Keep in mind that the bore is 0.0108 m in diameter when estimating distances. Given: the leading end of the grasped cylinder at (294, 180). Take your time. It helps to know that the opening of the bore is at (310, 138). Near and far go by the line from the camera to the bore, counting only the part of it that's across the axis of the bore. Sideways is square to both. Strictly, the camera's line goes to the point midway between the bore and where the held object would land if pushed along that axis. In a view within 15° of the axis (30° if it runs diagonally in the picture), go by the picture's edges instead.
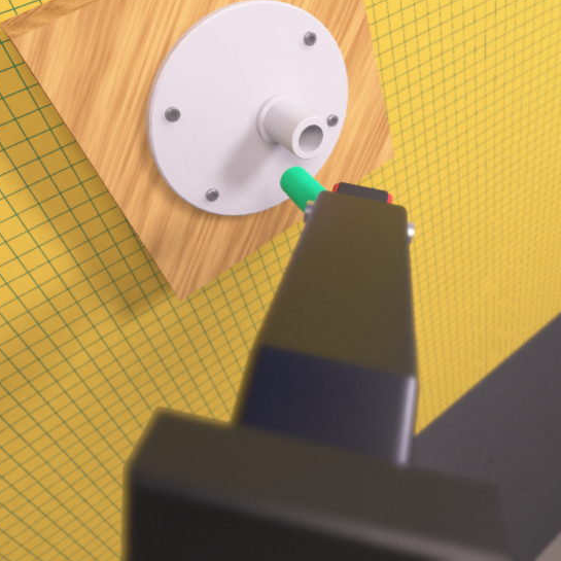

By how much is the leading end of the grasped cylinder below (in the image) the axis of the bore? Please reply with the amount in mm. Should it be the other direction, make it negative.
15.5

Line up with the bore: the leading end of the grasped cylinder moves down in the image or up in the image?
Up

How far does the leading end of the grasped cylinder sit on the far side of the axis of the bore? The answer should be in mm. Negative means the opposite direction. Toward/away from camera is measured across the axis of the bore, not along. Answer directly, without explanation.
-4.9

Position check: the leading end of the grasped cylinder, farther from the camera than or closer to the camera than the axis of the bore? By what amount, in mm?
4.9 mm closer

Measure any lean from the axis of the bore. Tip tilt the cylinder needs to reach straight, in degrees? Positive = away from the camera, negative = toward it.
-8°

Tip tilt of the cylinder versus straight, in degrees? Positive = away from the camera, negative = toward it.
+8°

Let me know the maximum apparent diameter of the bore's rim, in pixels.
30

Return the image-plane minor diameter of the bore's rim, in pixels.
22

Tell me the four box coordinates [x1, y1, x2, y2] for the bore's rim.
[298, 124, 323, 152]

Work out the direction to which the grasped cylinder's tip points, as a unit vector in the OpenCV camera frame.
[-0.44, -0.42, 0.79]

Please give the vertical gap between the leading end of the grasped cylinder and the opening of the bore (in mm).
10.9

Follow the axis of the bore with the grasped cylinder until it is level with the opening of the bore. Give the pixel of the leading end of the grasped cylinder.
(277, 167)
